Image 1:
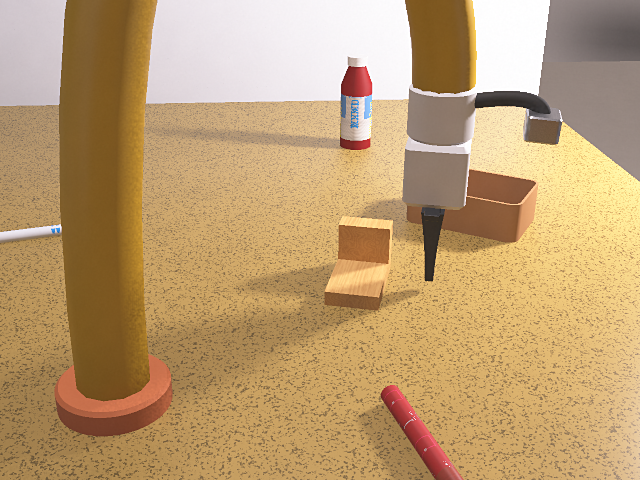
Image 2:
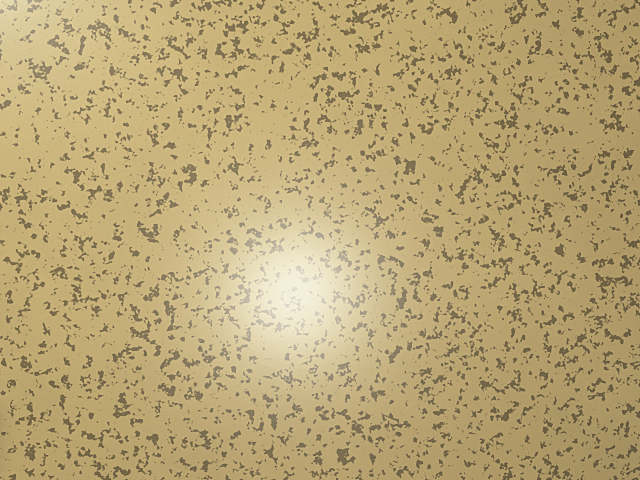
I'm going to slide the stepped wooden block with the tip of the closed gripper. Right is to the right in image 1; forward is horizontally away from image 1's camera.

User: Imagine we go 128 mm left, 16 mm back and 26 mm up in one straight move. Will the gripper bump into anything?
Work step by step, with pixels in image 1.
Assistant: Path of the gripper's tip: (429, 279) to (302, 262)
Height above the table: 10 mm to 36 mm
Nothing is in the way.
Answer: No
